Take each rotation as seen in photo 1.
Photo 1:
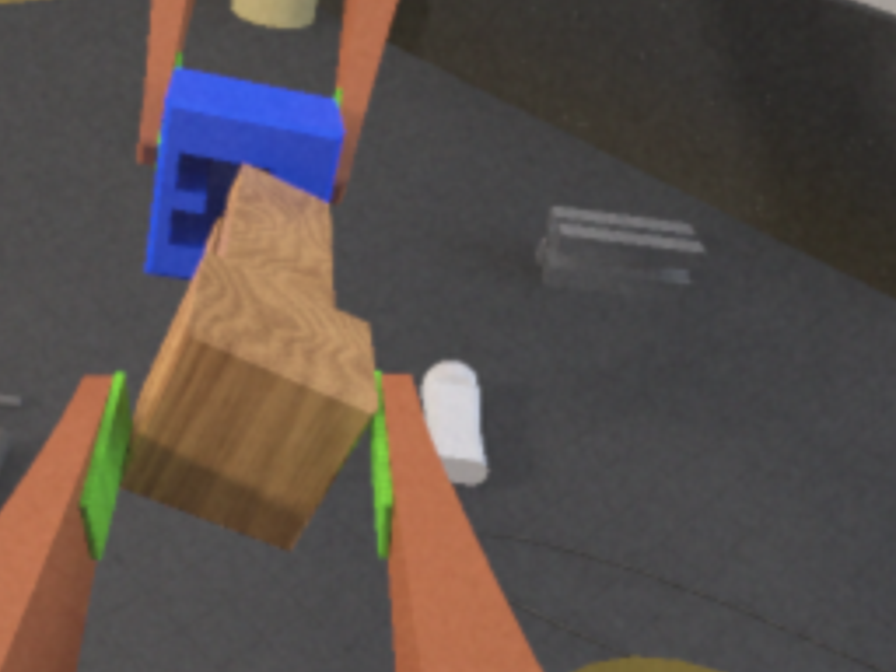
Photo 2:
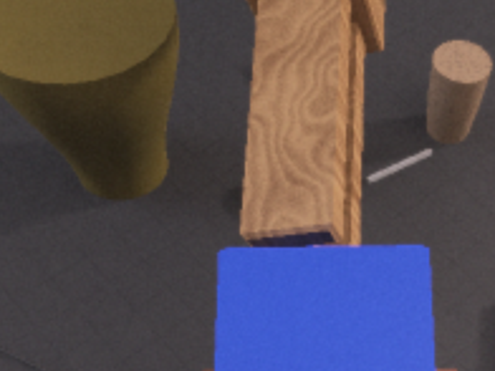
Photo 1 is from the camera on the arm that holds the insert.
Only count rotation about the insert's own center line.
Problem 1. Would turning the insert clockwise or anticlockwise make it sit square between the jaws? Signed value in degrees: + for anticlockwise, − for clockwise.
27
